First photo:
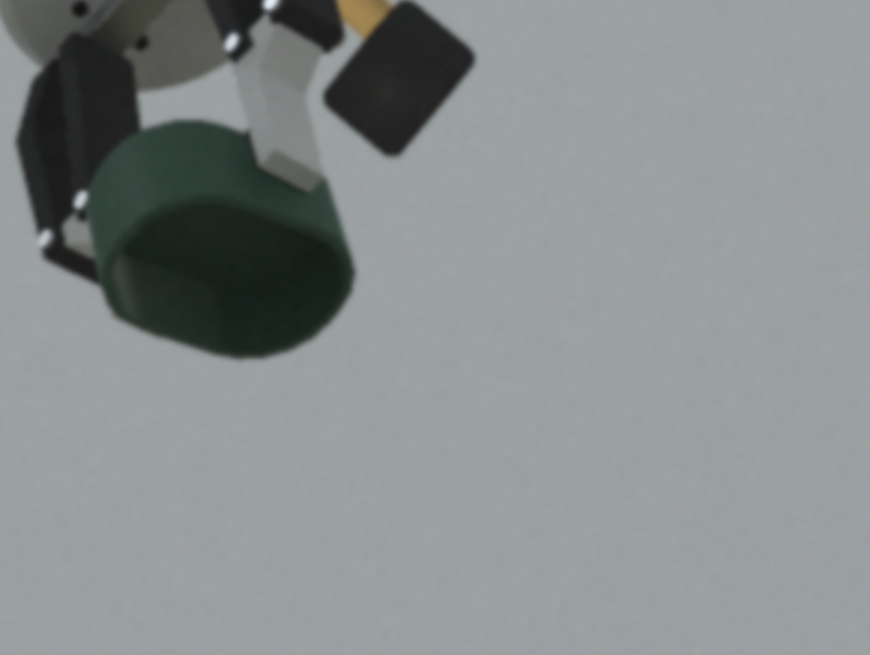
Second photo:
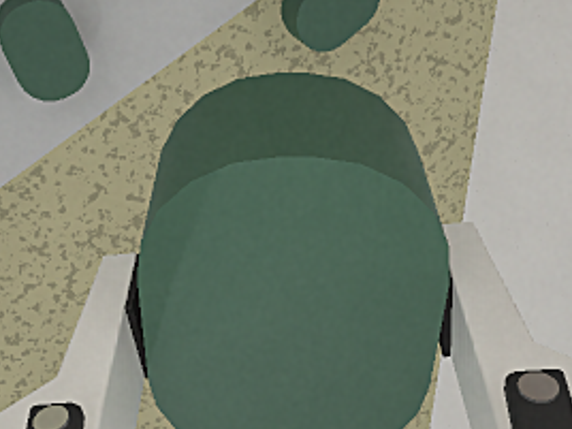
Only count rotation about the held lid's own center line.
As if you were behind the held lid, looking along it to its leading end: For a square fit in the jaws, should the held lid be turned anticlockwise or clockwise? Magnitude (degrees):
anticlockwise, 7°
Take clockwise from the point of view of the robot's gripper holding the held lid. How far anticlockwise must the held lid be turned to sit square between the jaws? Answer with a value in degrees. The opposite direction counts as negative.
7
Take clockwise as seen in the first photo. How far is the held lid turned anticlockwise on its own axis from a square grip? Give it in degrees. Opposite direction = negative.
7
